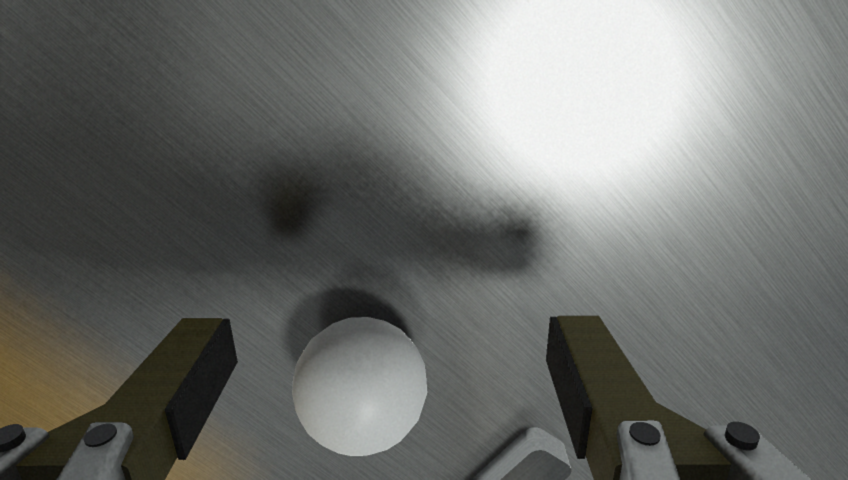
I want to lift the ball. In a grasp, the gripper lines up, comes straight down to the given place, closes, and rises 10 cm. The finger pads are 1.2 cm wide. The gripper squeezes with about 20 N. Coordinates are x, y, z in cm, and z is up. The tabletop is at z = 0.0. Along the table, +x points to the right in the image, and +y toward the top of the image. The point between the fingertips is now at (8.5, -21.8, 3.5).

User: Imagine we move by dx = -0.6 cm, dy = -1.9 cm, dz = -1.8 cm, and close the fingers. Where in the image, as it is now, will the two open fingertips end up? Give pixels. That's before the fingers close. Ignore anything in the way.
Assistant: (244, 361) and (505, 360)

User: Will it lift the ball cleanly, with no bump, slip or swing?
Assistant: Yes.

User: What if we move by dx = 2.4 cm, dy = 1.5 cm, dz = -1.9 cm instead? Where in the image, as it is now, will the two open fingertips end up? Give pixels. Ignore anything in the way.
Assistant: (344, 248) and (632, 245)
